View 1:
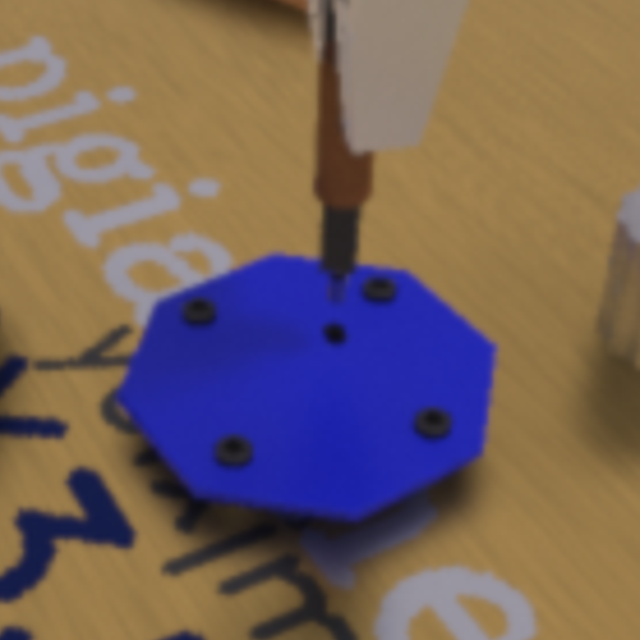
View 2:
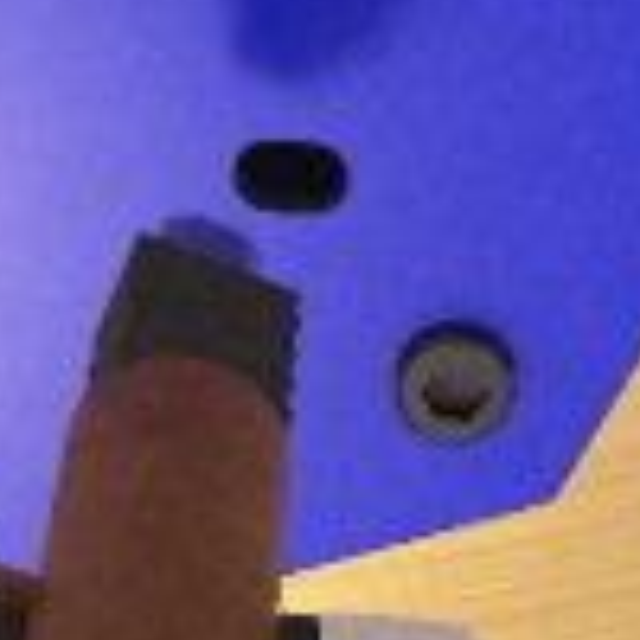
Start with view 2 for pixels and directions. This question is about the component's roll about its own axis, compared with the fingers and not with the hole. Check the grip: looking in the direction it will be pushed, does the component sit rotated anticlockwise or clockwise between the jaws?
It sits rotated clockwise between the jaws.
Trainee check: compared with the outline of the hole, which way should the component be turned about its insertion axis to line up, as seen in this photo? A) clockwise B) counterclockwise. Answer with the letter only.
B
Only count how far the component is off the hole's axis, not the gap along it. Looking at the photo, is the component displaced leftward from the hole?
Yes
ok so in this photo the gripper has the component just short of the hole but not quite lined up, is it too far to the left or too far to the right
too far to the left
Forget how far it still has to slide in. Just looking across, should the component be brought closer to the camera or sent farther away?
farther away
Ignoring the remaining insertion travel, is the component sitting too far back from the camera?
No.
